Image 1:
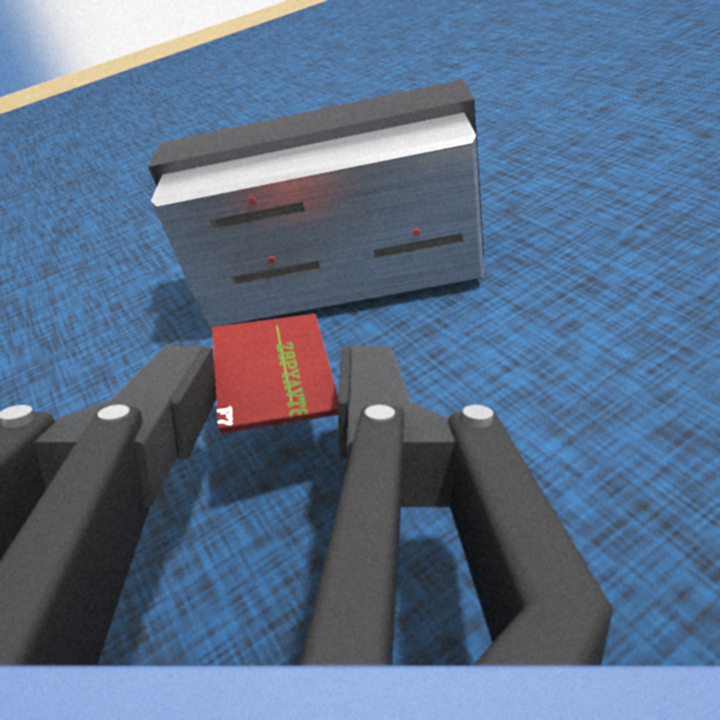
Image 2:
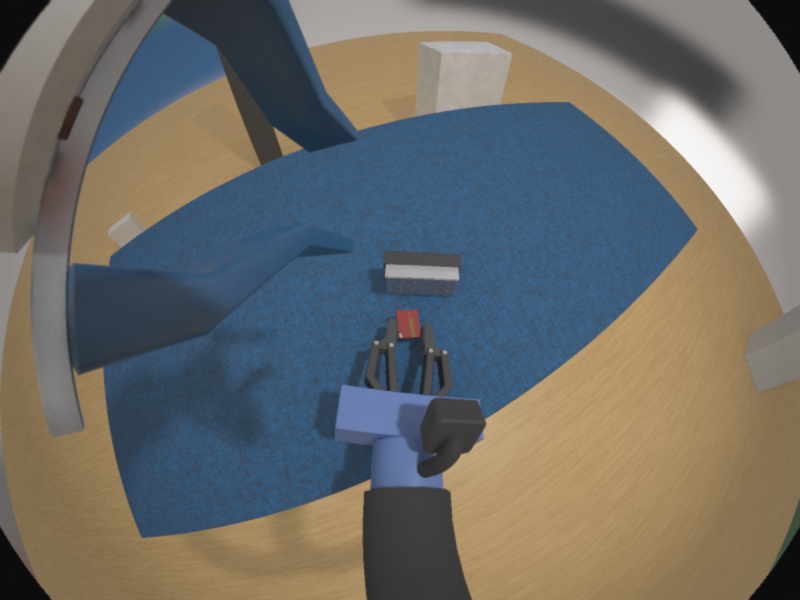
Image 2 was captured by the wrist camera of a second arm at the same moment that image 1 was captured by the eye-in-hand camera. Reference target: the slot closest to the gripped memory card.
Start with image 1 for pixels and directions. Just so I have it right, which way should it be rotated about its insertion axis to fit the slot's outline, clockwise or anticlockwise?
Anticlockwise

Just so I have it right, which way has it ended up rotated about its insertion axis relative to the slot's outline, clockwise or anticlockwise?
Clockwise

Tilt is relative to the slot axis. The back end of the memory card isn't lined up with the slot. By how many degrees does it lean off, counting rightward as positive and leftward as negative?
+9.3°

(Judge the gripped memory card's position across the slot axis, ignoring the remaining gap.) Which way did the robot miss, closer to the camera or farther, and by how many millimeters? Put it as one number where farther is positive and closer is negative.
-4.6 mm

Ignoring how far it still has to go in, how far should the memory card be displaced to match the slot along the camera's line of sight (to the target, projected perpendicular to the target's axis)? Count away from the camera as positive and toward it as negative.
+4.6 mm

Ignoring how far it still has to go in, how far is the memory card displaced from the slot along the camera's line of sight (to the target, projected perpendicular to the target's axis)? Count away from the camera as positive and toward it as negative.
-4.6 mm

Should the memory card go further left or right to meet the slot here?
right

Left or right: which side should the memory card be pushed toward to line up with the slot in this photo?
right

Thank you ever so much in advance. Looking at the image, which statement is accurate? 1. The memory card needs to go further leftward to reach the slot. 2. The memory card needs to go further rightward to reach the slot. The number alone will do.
2
